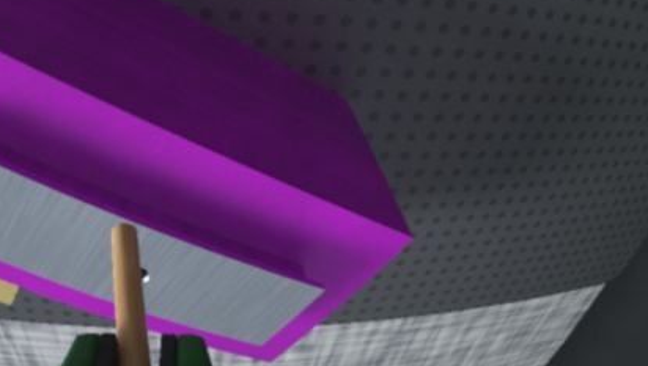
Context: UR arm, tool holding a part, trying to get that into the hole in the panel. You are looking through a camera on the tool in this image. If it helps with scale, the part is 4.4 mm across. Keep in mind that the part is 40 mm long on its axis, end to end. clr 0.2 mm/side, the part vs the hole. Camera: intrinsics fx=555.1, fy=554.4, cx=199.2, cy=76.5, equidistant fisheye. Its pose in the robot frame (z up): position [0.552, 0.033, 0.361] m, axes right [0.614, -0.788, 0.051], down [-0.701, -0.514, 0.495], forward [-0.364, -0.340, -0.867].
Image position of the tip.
(124, 232)

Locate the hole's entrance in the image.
(137, 275)

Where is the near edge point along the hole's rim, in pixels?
(137, 268)

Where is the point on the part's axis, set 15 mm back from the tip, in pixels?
(129, 301)

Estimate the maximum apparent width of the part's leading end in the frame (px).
26 px

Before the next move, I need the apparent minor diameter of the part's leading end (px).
18 px

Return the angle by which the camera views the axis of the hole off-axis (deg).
50°

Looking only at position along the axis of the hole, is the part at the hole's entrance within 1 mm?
no

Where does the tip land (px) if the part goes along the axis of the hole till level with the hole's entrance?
(128, 176)

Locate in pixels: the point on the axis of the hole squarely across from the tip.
(135, 329)

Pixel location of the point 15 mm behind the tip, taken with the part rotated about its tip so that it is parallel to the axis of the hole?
(119, 301)

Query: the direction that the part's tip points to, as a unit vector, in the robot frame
[-0.07, 0.07, -0.99]

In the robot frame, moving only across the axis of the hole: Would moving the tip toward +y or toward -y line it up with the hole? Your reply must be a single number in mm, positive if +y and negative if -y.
-17.8

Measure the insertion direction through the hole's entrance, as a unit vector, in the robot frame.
[0.00, 0.00, -1.00]

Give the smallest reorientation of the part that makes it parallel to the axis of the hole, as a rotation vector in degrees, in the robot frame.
[-4, -4, 0]

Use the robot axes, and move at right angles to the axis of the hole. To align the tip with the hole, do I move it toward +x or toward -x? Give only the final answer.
-x

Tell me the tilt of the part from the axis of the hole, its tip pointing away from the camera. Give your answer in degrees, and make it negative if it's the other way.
1

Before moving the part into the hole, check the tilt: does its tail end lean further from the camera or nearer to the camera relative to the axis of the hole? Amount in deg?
nearer, 1°

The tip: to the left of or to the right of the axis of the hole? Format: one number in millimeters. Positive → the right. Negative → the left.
-2.9

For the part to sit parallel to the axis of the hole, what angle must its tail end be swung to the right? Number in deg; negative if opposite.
-6

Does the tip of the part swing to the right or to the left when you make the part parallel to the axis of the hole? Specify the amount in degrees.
right, 6°

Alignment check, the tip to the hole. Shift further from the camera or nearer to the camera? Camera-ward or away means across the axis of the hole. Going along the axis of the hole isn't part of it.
further

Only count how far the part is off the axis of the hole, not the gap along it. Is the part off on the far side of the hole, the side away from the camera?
No
